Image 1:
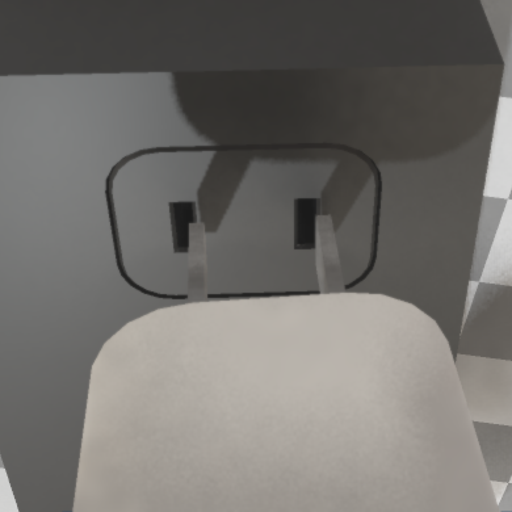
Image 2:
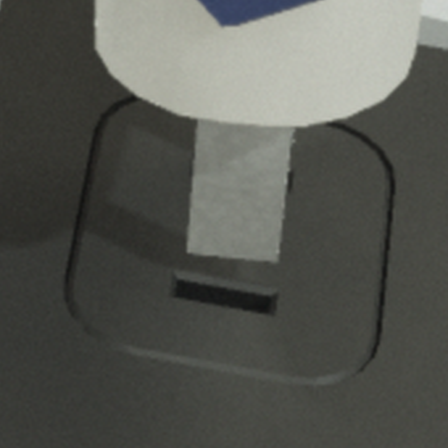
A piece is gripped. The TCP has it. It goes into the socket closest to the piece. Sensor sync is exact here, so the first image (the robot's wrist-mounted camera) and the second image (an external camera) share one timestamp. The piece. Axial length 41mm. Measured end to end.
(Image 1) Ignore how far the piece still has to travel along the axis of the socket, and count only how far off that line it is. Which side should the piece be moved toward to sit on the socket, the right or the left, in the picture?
left
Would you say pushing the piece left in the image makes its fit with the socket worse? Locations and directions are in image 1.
No
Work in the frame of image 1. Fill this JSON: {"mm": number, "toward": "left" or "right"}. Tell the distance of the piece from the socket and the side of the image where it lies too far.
{"mm": 2, "toward": "right"}
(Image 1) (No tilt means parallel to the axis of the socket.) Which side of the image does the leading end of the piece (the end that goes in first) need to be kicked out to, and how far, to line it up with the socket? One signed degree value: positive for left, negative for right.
-3°
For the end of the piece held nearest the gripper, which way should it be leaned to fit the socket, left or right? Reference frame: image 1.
left
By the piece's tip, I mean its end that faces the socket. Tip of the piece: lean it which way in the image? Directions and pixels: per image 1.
Right
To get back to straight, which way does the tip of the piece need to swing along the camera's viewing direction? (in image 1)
Toward the camera
